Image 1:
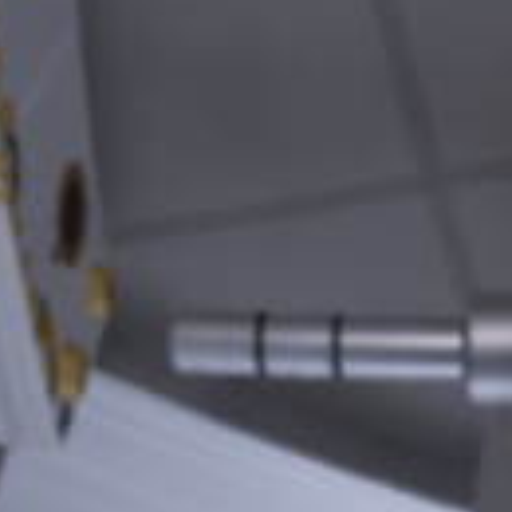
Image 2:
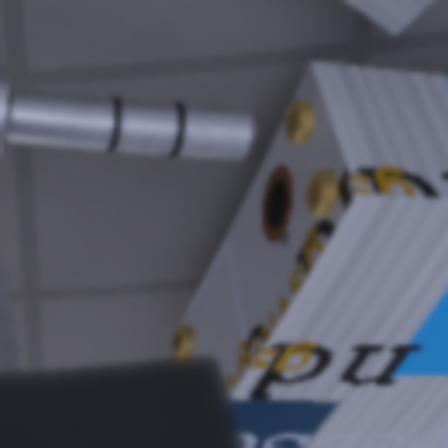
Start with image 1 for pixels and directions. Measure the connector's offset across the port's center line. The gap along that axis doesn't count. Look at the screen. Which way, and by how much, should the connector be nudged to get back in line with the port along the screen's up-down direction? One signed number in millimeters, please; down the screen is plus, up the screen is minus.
-11.4 mm
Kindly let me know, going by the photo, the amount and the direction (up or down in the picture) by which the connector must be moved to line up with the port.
Up, 11.4 mm
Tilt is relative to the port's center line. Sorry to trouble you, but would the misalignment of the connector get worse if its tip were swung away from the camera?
Yes
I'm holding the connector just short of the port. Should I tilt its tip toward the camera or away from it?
Toward the camera.
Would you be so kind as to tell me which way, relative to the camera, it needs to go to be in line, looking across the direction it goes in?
Toward the camera
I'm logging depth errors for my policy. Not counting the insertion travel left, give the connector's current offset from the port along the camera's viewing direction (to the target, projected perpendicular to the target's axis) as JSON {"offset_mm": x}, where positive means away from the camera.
{"offset_mm": 6.7}
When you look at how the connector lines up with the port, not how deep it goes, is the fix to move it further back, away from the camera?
No
